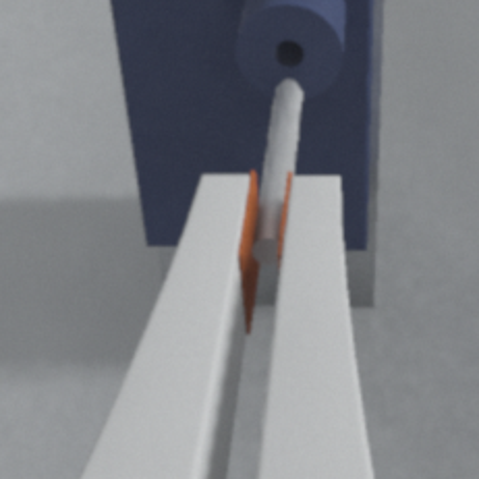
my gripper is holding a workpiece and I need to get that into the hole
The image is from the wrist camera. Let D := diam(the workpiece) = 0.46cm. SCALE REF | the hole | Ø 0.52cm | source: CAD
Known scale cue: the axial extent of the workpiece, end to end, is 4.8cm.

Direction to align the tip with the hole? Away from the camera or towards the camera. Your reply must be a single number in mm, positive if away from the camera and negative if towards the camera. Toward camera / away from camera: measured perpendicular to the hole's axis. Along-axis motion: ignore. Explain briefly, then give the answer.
Tip at x=289, y=86, hole at x=289, y=53
Gap along the axis ≈ 1.2 mm
Pushed straight in, it lands at x=289, y=83
Its miss has a component of 28.9 px away from the camera
Scale that way ≈ 5.03 px/mm
Offset = 28.9 / 5.03 = 5.7 mm
=> -5.7
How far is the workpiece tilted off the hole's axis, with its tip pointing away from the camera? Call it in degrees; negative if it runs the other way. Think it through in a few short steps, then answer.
If it were straight, the workpiece would be seen about 31° from end-on
It's seen about 28° from end-on
Its back end leans 31 - 28 = 3° towards the camera, so its tip points away from the camera
=> 3
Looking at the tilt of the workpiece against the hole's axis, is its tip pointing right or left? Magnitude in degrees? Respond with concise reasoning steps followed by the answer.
Tip at x=289, y=86
30 mm back along its center line: x=277, y=179
If it were straight, that would be at x=276, y=187
The difference has a component of 0.4 px right
At about 6.57 px/mm, that's 0.4 / 6.57 = 0.1 mm
Its back end leans asin(0.1 / 30) = 0° that way
=> 0°
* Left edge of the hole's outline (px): x=274, y=51
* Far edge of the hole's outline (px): x=287, y=66
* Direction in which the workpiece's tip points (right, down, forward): [-0.01, -0.61, 0.79]
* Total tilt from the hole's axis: 3°
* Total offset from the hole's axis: 5.8 mm
